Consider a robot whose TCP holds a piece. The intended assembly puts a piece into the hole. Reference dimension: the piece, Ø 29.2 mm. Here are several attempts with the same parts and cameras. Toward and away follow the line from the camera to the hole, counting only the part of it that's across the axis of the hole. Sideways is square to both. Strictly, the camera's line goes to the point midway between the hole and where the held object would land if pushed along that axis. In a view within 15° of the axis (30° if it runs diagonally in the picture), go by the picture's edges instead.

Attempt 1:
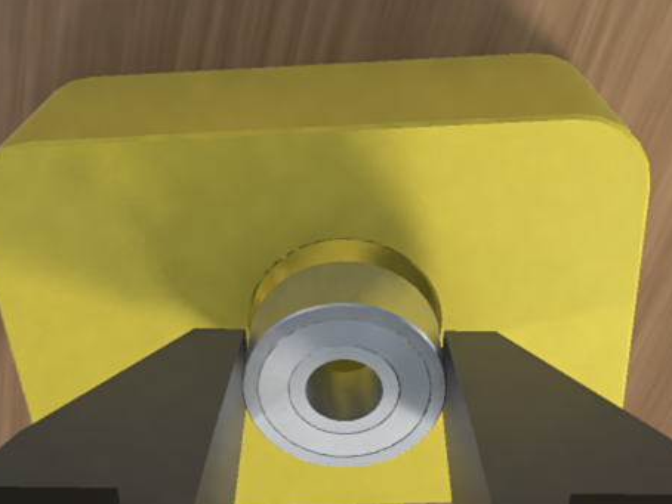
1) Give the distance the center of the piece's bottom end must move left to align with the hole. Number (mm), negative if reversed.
0
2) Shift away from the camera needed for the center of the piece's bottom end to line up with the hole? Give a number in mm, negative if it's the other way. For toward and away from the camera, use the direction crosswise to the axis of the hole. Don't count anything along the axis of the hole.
0
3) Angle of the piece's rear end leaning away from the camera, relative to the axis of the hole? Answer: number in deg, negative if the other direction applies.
0
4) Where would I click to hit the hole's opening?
(344, 323)

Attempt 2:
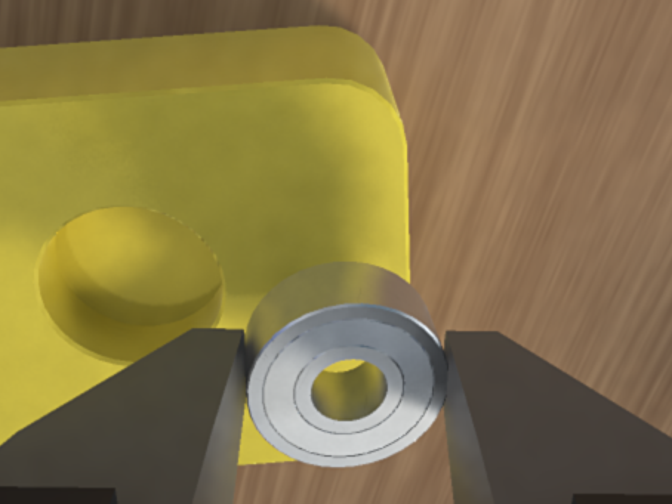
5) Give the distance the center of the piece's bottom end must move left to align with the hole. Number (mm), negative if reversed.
+34
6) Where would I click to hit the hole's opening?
(130, 290)

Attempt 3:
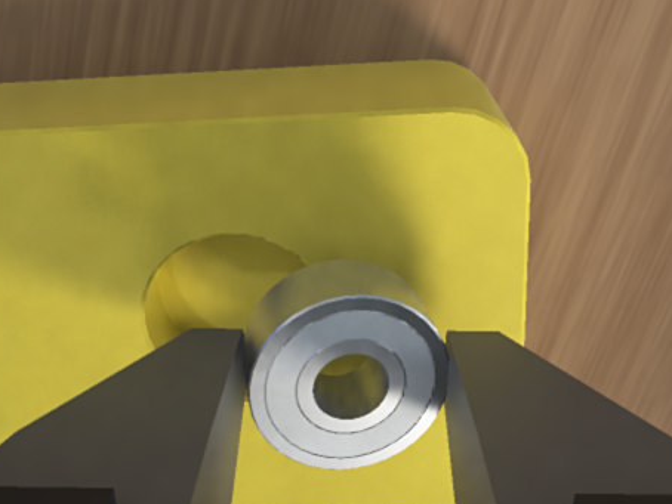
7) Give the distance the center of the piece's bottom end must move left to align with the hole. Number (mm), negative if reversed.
+16
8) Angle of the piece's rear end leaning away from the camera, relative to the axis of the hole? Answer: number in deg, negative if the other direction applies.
-2
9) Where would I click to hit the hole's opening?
(237, 321)

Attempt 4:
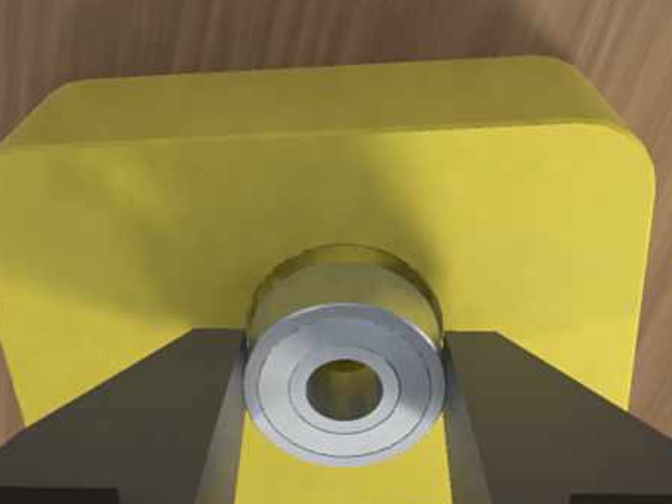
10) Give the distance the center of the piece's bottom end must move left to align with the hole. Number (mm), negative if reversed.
0
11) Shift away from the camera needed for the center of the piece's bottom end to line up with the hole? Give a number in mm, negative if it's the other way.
0
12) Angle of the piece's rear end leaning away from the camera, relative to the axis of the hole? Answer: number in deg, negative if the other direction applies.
0
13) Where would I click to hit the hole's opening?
(344, 330)

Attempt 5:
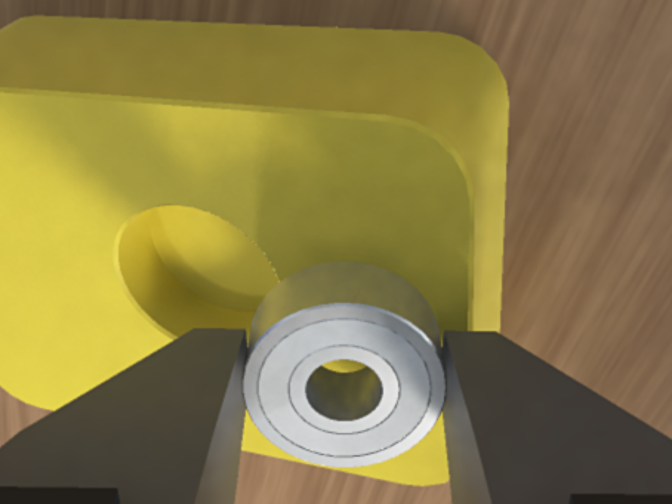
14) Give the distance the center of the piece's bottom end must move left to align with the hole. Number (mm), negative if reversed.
+25
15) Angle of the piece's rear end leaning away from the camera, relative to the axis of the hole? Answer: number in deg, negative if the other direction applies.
-14
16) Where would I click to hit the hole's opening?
(196, 283)

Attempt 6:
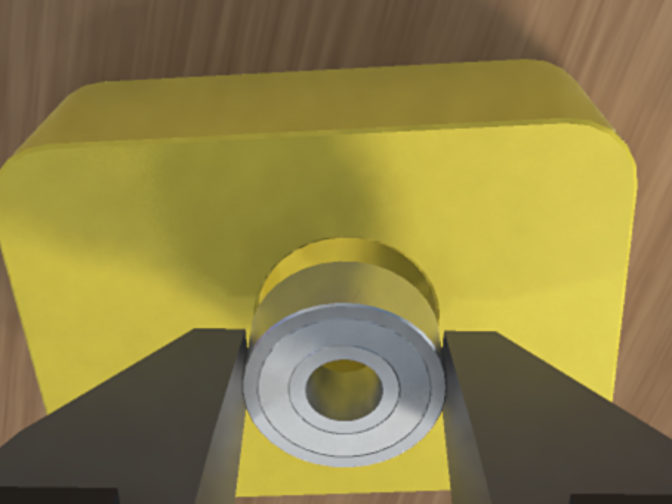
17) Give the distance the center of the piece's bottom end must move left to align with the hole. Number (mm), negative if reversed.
0
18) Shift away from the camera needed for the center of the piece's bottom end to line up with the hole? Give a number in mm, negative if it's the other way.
+3
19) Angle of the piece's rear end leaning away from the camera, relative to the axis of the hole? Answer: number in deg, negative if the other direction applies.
0
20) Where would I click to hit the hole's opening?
(346, 317)

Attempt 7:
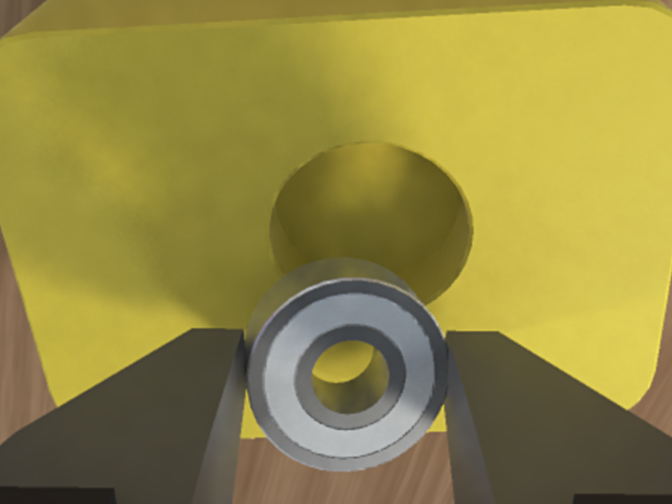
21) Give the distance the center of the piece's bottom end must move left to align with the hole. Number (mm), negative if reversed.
-5
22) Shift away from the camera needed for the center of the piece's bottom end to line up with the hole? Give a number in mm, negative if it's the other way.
-17
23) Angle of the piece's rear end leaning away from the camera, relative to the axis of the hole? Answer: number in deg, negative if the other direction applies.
-17
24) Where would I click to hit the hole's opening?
(369, 236)

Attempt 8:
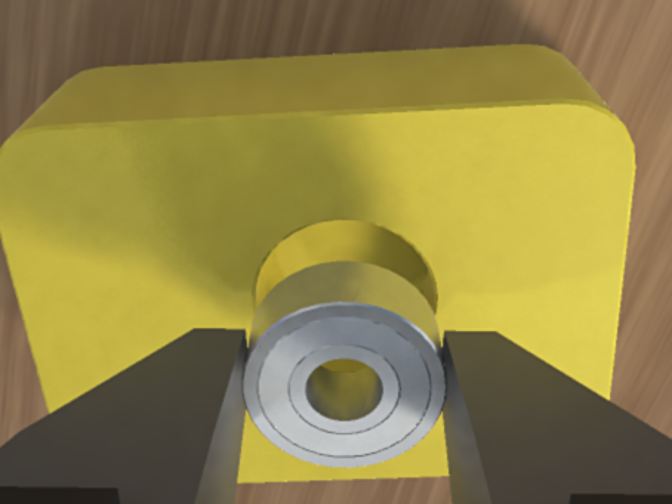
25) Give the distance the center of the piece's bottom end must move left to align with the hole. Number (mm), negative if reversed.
0
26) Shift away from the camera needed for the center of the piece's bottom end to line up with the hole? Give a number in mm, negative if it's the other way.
0
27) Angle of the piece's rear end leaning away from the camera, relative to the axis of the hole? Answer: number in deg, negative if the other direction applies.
0
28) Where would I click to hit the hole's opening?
(344, 301)
